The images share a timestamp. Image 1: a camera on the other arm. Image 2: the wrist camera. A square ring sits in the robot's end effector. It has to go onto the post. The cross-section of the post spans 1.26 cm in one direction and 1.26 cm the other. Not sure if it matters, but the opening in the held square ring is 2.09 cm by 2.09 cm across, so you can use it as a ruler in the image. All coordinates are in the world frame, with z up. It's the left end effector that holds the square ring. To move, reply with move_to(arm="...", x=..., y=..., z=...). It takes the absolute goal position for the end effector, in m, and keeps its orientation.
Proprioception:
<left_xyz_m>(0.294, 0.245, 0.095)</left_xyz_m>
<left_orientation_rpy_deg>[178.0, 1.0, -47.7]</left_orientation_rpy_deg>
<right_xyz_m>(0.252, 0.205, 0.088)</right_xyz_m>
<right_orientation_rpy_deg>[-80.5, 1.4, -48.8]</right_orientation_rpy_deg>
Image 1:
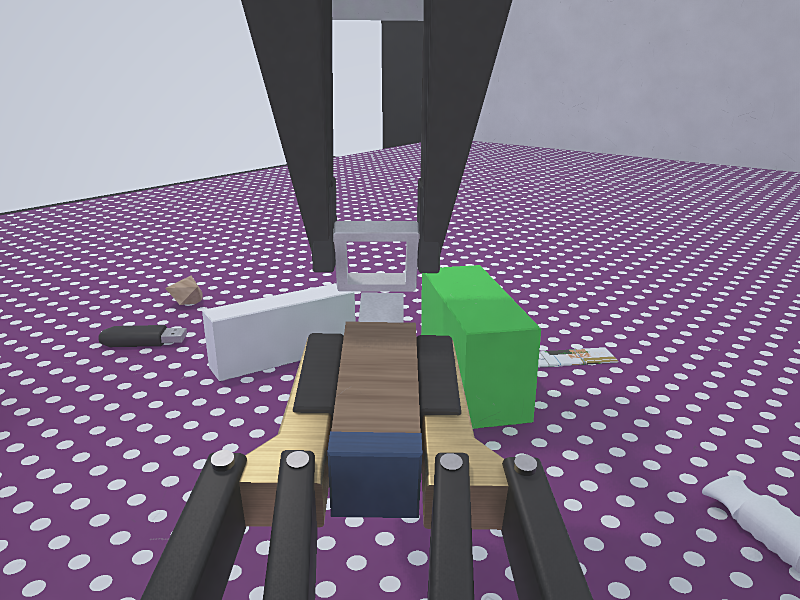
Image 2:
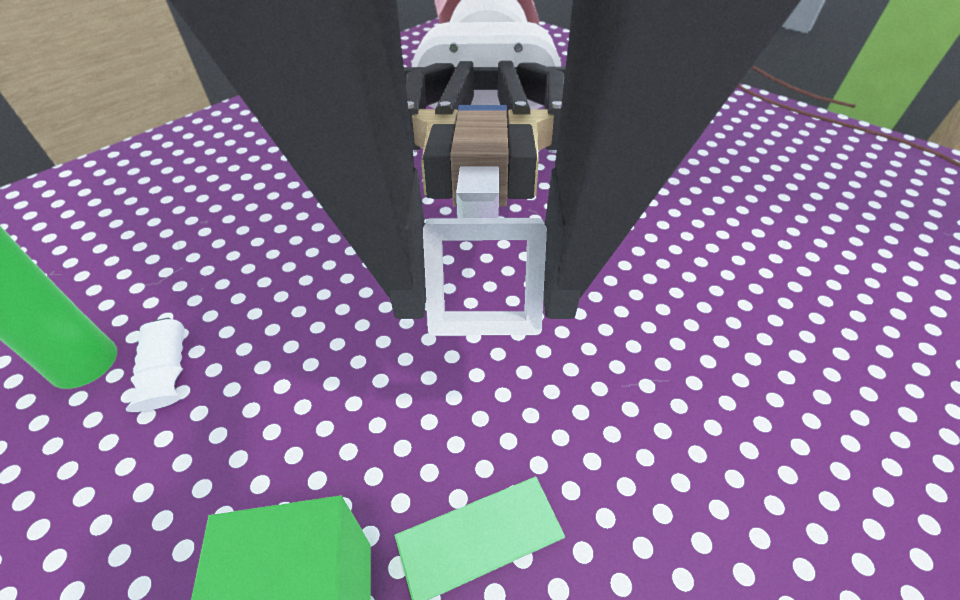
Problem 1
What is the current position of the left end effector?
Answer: (0.294, 0.245, 0.095)
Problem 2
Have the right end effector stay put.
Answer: move_to(arm="right", x=0.252, y=0.205, z=0.088)
